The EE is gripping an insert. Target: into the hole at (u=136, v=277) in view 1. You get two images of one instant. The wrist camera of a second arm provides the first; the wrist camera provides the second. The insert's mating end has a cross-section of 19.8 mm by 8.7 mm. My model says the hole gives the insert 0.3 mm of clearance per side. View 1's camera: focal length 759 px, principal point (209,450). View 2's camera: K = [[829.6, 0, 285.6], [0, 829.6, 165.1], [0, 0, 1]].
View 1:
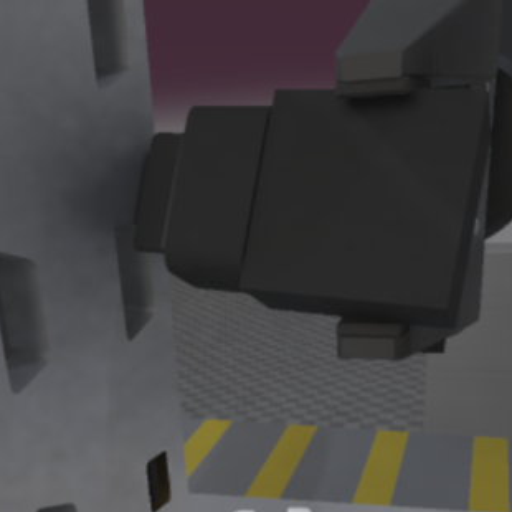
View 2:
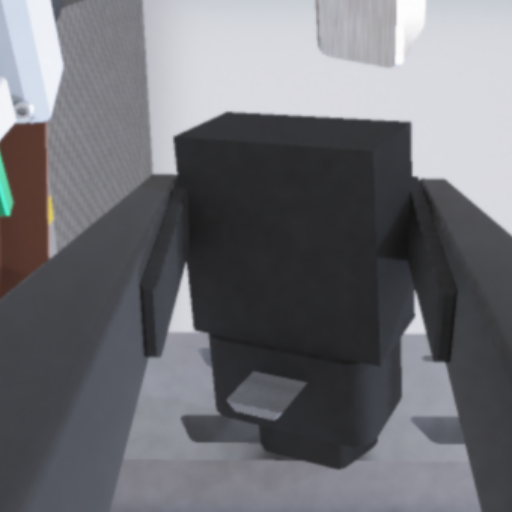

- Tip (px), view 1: (153,199)
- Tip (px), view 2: (311,445)
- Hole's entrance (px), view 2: (238,428)
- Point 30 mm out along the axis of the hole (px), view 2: (237,256)
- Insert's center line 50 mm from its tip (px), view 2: (292,143)
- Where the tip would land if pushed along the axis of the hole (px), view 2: (311,449)
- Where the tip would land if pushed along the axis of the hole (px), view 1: (150,199)

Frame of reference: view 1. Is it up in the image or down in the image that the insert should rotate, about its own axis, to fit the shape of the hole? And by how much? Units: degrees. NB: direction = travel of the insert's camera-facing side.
Down, 26 degrees

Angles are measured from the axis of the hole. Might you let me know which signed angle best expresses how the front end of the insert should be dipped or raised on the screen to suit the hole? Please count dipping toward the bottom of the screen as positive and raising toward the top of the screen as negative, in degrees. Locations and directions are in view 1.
+3°

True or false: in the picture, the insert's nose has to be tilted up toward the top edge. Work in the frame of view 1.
False

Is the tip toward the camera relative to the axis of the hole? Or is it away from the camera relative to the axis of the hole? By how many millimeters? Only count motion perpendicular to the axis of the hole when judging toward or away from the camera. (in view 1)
Away, 4.2 mm

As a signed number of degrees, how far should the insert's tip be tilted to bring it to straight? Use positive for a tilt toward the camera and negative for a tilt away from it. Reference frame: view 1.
-6°

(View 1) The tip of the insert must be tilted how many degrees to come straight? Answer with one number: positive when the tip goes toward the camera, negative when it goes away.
-6°

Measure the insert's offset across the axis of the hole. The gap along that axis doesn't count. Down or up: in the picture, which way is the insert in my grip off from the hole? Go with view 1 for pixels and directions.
up

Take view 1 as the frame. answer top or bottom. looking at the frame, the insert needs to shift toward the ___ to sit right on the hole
bottom

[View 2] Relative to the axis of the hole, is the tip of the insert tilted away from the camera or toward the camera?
Away
